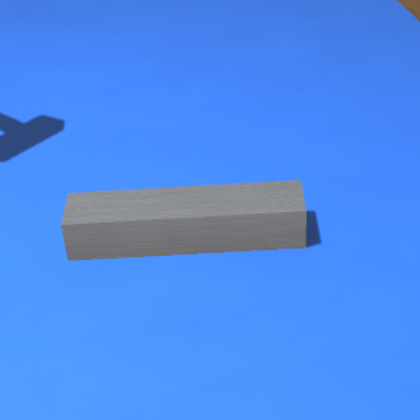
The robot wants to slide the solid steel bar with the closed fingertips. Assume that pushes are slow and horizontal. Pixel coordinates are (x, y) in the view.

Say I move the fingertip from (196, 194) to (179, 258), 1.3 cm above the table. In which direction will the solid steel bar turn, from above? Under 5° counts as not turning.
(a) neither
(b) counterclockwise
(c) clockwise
c
